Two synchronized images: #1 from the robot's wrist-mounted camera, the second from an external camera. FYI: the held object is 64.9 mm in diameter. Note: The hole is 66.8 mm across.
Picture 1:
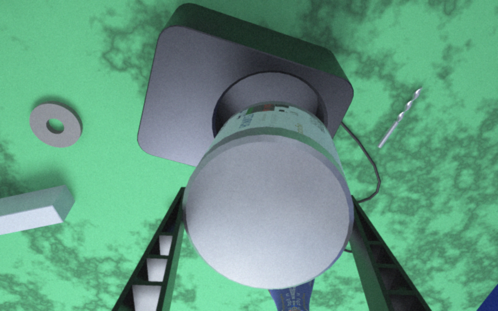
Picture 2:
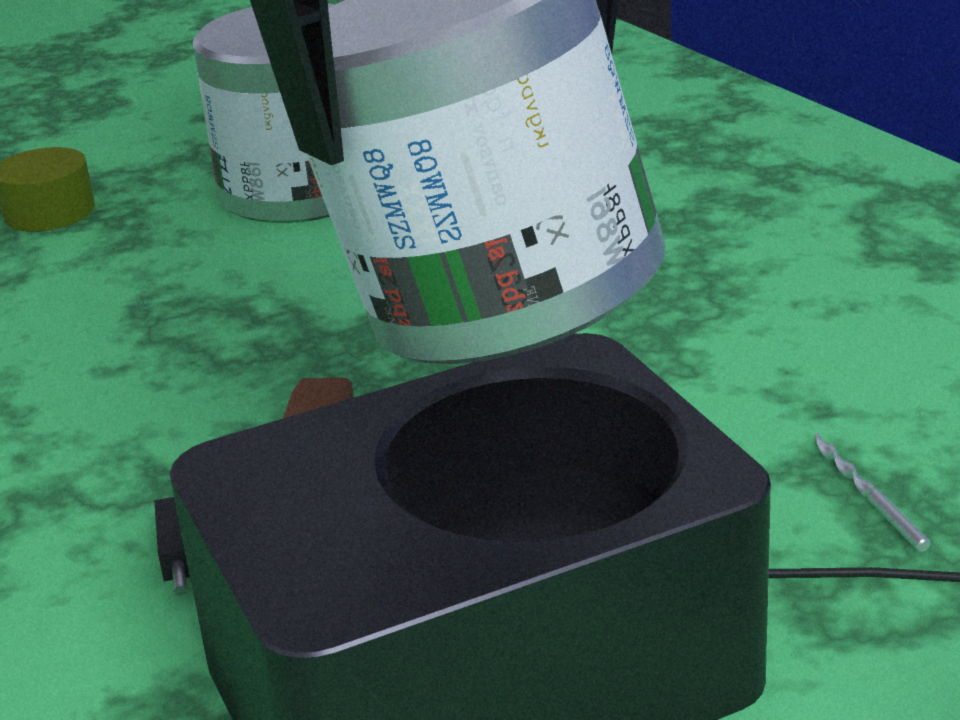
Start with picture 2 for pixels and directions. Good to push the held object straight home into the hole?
No. Swing the held object's rear end 14 deg to the right and 5 deg nearer to the camera, pivoting on its leading end. Then slide it straight in.
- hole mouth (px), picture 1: (269, 125)
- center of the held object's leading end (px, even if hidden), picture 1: (273, 161)
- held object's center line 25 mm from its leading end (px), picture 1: (271, 178)
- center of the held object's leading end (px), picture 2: (520, 292)
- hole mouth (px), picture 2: (530, 447)
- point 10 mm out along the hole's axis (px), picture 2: (527, 409)
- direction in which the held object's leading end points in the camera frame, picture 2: [0.30, 0.86, 0.40]
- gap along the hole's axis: 40 mm
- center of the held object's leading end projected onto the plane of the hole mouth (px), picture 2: (530, 447)
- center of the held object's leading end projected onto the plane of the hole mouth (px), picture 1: (269, 126)
